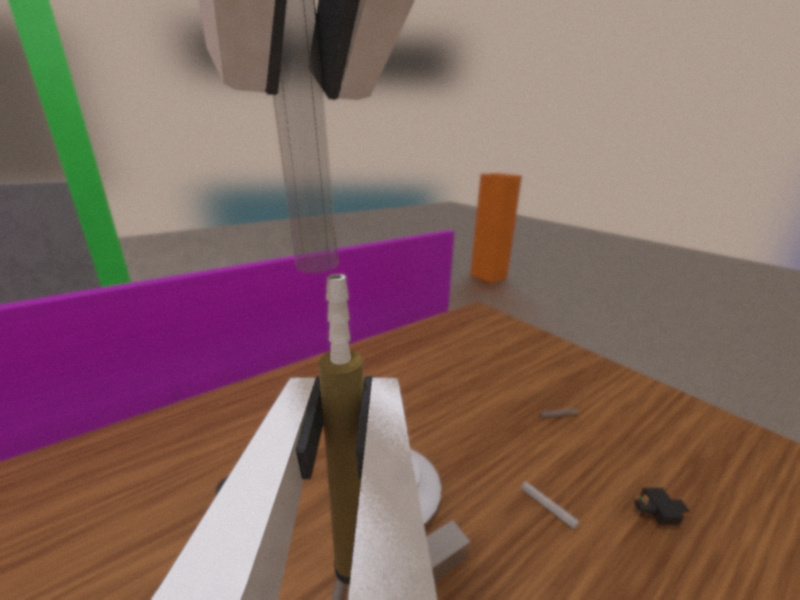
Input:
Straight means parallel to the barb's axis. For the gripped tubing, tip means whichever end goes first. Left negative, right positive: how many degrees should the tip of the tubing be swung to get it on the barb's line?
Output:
-2°

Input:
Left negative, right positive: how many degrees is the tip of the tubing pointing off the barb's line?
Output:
2°

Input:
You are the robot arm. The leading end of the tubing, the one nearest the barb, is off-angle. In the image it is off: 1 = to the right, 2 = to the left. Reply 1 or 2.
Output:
1

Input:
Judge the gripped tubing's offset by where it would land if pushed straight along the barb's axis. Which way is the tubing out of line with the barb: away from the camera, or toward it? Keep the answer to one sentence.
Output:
It is out of line away from the camera.

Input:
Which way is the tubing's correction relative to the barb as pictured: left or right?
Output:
Right

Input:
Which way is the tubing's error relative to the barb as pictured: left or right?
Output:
Left
